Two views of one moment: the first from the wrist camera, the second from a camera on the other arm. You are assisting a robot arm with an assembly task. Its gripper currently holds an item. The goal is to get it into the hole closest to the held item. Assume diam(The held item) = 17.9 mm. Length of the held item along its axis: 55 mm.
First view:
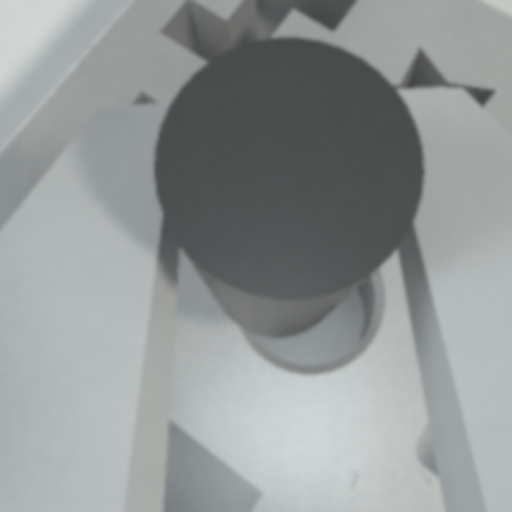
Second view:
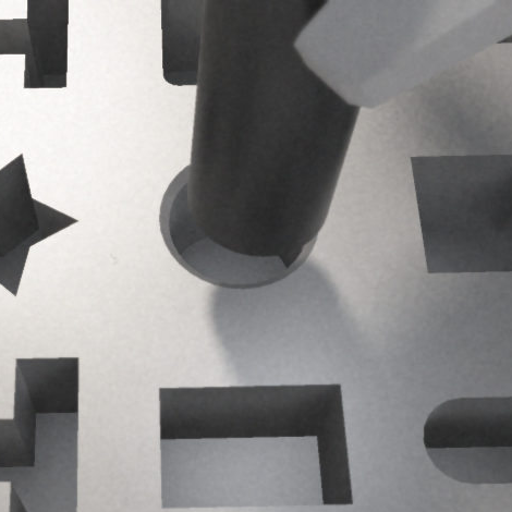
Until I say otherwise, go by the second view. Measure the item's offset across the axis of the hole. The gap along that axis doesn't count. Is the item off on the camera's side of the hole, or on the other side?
the camera's side

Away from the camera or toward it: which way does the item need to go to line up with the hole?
away

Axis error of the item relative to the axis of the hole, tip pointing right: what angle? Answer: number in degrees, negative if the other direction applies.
-1

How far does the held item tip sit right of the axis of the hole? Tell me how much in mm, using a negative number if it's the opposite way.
2.1

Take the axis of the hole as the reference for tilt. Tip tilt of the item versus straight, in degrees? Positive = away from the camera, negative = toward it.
-5°

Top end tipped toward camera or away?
away

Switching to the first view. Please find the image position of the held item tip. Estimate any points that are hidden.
[276, 267]

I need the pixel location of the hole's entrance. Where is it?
[308, 293]

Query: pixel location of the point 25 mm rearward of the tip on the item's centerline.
[280, 235]

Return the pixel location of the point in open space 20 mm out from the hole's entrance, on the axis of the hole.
[310, 266]

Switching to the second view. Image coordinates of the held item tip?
[258, 196]

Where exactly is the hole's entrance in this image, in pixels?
[239, 217]

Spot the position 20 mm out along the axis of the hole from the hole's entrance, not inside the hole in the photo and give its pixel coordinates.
[250, 131]

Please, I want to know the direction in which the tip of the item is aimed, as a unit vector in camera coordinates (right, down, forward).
[-0.02, 0.48, 0.88]

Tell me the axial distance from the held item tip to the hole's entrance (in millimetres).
12.2

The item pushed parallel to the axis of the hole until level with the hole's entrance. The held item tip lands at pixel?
[250, 244]

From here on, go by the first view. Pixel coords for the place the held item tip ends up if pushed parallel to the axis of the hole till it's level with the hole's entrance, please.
[278, 284]

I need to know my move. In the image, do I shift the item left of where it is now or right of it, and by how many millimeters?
Right of it, 4.3 mm

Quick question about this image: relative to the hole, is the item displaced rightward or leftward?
It's displaced leftward.

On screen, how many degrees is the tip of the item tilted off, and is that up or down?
4°, up
